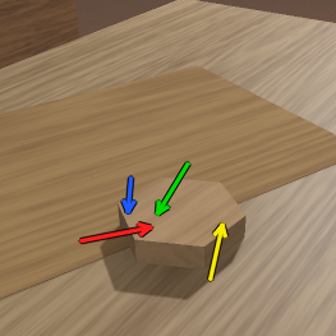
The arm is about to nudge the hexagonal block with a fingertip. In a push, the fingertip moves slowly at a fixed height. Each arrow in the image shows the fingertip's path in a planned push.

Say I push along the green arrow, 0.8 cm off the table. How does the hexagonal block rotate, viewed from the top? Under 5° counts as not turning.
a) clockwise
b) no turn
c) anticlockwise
c
